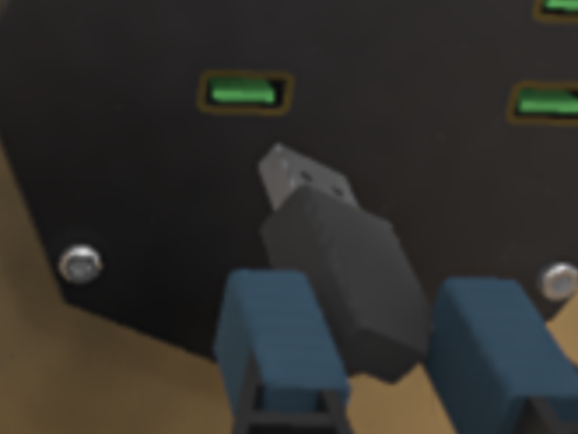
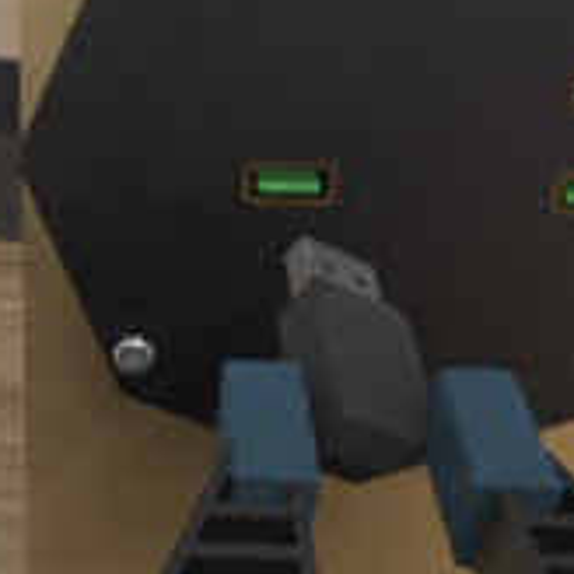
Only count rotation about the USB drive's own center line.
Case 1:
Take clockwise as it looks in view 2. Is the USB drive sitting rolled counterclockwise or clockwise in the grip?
Clockwise
